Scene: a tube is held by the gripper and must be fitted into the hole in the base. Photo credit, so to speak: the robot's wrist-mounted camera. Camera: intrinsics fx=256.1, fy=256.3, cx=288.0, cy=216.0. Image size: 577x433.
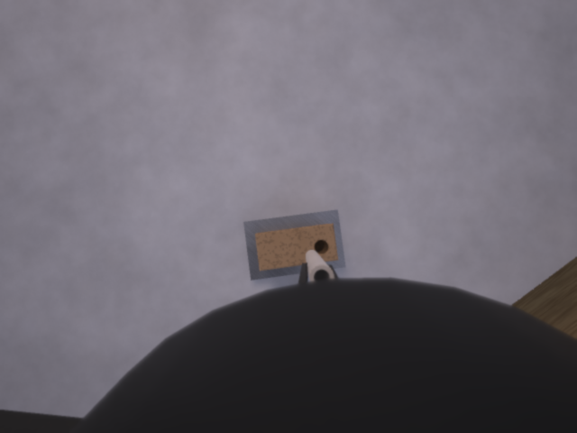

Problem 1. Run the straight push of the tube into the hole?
Not yet. Tilt the tube's back end 5° right, pivoting on its tip. Move the tube 10.5 mm right and 7.5 mm up in the image. Then push it straight in.
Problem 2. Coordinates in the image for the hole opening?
(321, 247)
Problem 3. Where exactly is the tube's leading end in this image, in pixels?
(311, 256)
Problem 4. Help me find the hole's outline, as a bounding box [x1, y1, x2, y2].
[314, 239, 328, 254]
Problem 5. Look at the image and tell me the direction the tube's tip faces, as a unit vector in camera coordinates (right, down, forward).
[0.05, 0.07, 1.00]
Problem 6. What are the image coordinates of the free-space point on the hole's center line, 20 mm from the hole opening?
(325, 248)
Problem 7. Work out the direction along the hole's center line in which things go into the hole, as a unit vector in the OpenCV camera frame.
[-0.03, 0.04, 1.00]
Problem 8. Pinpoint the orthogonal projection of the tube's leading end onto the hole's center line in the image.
(323, 247)
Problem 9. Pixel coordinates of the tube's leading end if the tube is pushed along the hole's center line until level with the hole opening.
(310, 255)
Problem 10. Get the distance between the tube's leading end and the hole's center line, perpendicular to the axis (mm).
12.9 mm
